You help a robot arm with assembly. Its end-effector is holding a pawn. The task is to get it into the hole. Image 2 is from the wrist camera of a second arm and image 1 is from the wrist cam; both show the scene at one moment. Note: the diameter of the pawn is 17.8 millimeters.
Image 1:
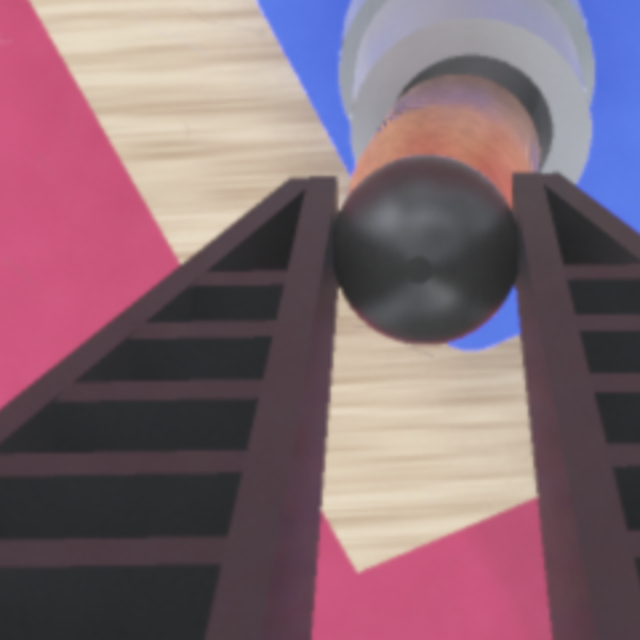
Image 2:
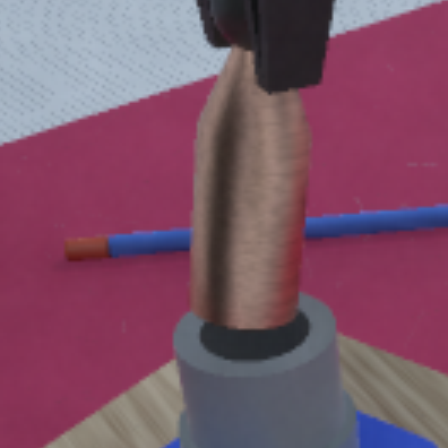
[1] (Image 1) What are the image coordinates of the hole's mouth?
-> (470, 132)
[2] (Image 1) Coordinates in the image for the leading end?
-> (458, 153)
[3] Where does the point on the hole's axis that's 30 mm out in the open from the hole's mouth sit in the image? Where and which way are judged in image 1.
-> (479, 247)
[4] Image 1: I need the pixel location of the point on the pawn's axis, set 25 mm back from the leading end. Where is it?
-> (444, 195)
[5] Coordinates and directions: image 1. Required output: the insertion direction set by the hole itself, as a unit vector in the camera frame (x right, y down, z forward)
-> [0.01, -0.29, 0.96]
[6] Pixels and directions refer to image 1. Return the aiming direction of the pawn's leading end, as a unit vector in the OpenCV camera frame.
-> [0.09, -0.07, 0.99]
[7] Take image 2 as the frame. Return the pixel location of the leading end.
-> (242, 309)
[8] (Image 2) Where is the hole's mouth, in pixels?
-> (254, 330)
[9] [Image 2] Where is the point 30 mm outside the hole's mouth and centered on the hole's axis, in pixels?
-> (231, 166)
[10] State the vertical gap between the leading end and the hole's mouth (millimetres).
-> 3.6 mm
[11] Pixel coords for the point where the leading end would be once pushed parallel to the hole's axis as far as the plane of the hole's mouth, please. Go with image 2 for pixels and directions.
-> (245, 328)
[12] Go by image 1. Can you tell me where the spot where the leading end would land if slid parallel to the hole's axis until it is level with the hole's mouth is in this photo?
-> (458, 141)
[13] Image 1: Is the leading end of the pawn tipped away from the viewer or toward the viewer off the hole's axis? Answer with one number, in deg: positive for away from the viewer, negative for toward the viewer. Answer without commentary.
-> 13
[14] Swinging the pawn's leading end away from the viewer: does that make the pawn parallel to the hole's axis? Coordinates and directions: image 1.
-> No
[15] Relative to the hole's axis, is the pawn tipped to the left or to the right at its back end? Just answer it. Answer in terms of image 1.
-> Left
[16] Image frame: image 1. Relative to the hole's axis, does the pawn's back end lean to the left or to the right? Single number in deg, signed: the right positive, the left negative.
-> -4
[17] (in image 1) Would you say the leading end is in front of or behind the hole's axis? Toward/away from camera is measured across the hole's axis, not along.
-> Behind
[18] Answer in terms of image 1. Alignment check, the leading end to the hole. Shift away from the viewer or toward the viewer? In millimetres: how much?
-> Toward, 1.0 mm
